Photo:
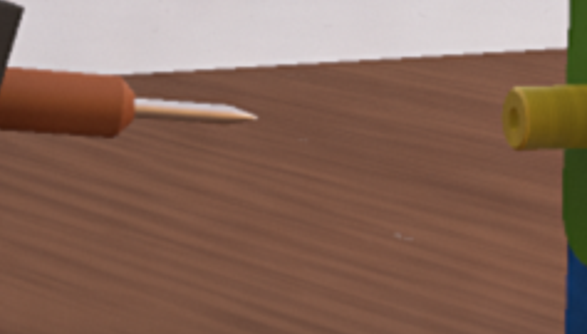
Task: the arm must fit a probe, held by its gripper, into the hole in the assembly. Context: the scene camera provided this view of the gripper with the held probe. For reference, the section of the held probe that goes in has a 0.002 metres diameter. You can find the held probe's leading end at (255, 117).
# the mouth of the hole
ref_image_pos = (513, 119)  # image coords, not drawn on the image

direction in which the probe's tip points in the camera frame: [0.91, 0.10, 0.41]

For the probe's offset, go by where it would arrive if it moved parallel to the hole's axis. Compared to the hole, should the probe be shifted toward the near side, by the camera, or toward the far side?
Toward the far side, 5 mm.

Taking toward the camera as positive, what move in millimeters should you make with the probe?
-5 mm
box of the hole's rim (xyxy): [508, 106, 519, 131]
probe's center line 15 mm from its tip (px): (116, 106)
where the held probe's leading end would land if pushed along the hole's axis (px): (531, 108)

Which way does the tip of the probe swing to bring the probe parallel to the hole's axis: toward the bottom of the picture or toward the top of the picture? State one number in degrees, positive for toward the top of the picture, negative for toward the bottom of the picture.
6

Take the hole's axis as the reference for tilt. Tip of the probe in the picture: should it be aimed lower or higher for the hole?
higher
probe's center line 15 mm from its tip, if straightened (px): (118, 122)

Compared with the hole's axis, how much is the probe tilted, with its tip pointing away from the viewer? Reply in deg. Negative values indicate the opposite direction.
-4

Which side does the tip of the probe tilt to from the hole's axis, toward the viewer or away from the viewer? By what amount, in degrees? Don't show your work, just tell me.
4° toward
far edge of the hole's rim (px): (508, 119)
